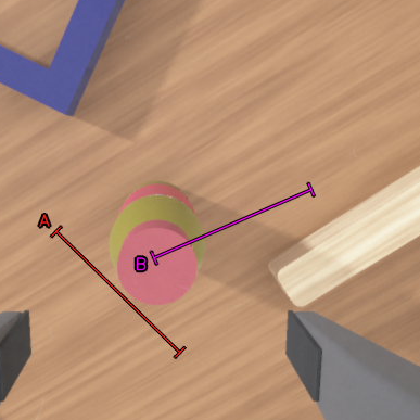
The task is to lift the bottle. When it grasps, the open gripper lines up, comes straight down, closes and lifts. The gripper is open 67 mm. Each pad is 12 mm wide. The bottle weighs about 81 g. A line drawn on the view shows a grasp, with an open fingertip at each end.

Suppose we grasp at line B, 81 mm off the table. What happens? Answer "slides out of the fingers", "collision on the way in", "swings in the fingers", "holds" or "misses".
collision on the way in
